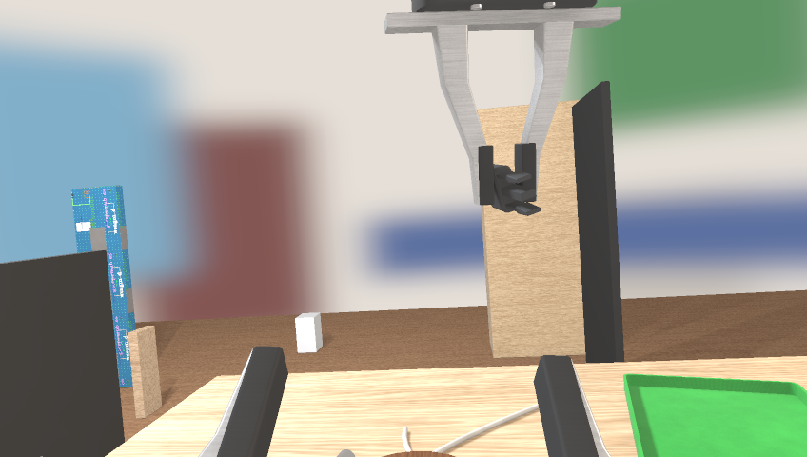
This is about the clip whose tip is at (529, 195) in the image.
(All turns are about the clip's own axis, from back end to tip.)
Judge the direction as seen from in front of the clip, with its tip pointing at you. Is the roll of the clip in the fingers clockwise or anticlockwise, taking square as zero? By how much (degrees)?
15.9° anticlockwise
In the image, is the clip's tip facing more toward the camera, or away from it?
toward
